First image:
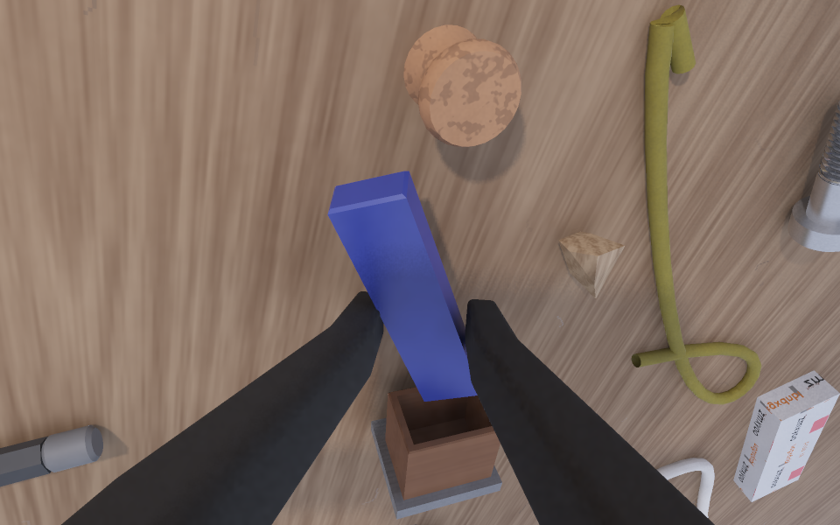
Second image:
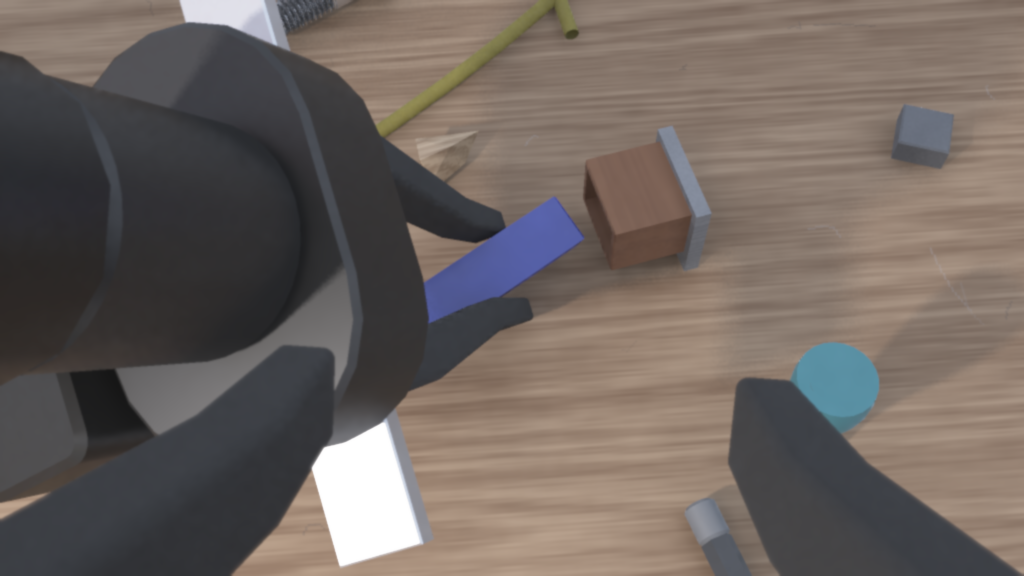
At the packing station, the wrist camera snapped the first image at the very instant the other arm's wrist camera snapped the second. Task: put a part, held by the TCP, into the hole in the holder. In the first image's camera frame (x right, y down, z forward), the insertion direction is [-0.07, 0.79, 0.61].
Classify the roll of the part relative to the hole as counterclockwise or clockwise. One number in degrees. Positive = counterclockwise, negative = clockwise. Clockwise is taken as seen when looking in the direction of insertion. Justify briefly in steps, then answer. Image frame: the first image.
Across its tip, its midline runs from (427, 389) to (478, 382)
Matched to the hole, that would run from (429, 396) to (476, 375)
So it's rolled about 21° clockwise
Final answer: -21

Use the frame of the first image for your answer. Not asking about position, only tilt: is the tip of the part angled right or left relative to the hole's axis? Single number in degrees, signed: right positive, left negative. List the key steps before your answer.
Tip at (452, 385)
50 mm back along its center line: (395, 253)
If it were straight, that would be at (478, 232)
The difference has a component of 77.7 px left
At about 4.78 px/mm, that's 77.7 / 4.78 = 16.3 mm
Its tail end leans asin(16.3 / 50) = 19° that way, so its tip points right
Final answer: 19

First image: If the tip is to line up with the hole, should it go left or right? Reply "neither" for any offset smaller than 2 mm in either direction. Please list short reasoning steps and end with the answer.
Tip at (452, 385), hole at (444, 410)
Gap along the axis ≈ 8.9 mm
Pushed straight in, it lands at (449, 406)
Its miss has a component of 4.0 px right
Scale that way ≈ 3.63 px/mm
Offset = 4.0 / 3.63 = 1.1 mm
Final answer: neither

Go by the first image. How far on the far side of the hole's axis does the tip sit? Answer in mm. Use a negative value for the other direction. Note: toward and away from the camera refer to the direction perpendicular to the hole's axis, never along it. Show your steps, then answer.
The first image: tip at (452, 385), hole at (444, 410)
The second image: tip at (567, 220), hole at (597, 215)
Let g be the gap along the axis, d the offset away from the first image's camera, and s the offset to the right in the first image
s ≈ 1.1 mm
In the first image it looks 6.7 mm out along the axis: 0.6 g + 0.8 d = 6.7
In the second image it looks 9.0 mm out along the axis: 0.98 g + 0.21 d + 0.01 s = 9.0
Solving: g = 8.8 mm, d = 1.8 mm
Final answer: 1.8

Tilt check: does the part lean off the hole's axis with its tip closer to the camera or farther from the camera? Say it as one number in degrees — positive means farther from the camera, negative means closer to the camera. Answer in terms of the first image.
9

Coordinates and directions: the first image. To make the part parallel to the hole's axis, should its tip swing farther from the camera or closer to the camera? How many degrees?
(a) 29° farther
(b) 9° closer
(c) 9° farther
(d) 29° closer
b
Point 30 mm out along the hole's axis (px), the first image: (457, 334)
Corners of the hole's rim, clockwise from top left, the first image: (396, 396), (471, 380), (494, 425), (413, 444)
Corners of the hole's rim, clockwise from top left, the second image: (587, 169), (612, 233), (608, 261), (584, 199)
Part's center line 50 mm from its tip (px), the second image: (428, 313)
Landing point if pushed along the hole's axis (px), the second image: (595, 212)

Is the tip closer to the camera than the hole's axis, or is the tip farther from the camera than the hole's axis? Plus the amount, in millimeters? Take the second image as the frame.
Farther, 1.7 mm
